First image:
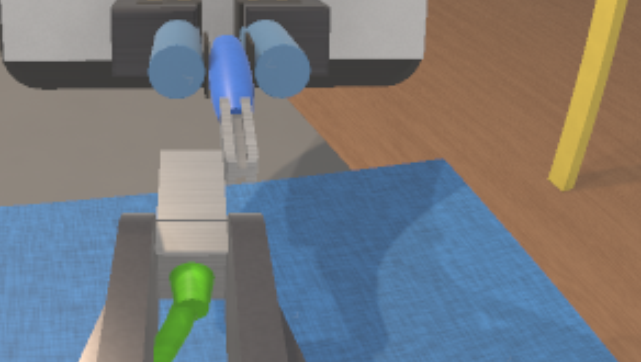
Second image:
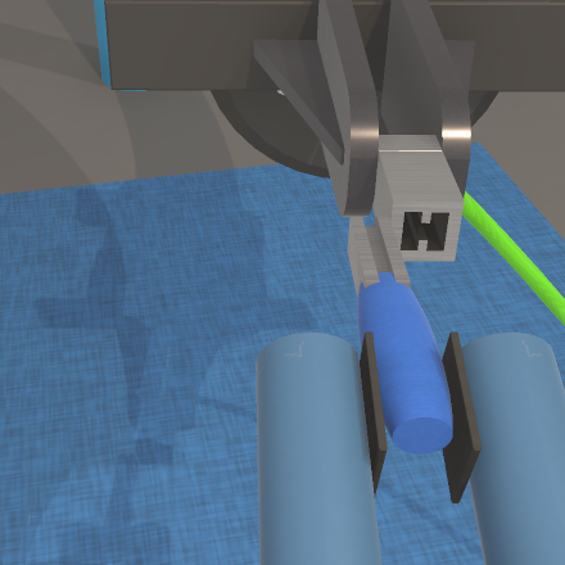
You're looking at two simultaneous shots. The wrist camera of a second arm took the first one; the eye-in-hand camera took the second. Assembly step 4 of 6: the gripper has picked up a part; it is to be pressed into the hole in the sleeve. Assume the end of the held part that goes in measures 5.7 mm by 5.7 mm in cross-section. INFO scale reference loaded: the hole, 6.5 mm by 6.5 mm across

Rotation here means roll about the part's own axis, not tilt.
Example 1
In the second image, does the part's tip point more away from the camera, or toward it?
Away
